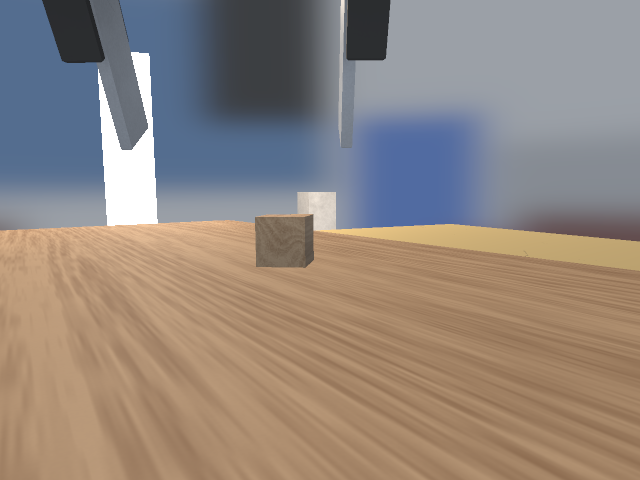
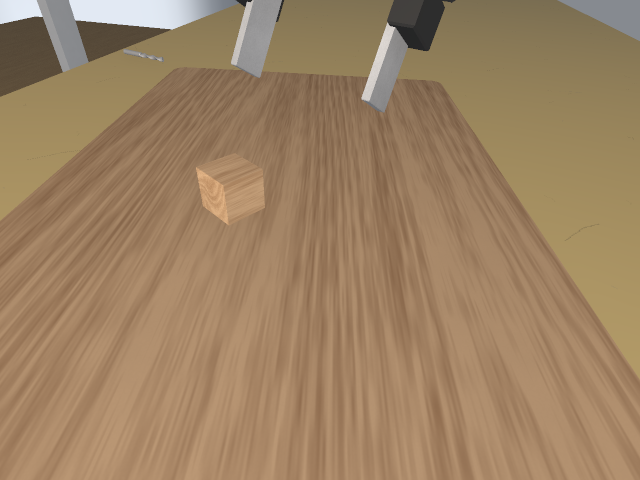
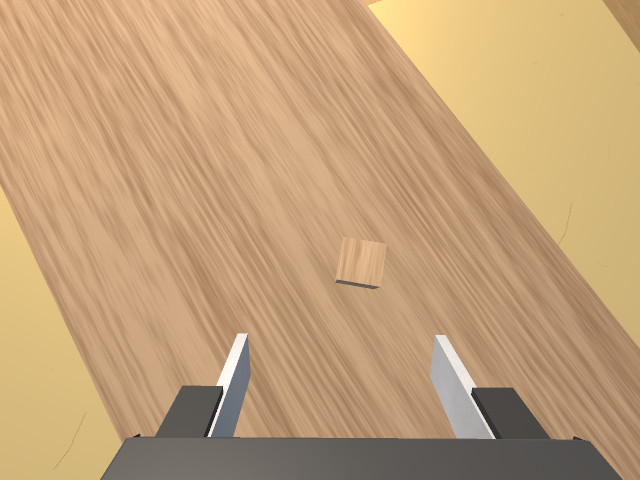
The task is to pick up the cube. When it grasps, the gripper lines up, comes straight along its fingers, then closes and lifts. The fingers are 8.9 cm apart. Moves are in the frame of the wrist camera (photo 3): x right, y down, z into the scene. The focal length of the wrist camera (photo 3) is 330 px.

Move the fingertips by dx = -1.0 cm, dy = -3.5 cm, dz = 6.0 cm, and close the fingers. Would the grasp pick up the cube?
Yes

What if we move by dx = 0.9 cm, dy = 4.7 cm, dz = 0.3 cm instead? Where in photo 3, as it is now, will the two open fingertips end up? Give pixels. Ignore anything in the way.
(269, 447) and (448, 448)

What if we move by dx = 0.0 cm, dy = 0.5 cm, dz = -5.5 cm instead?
(212, 428) and (490, 430)
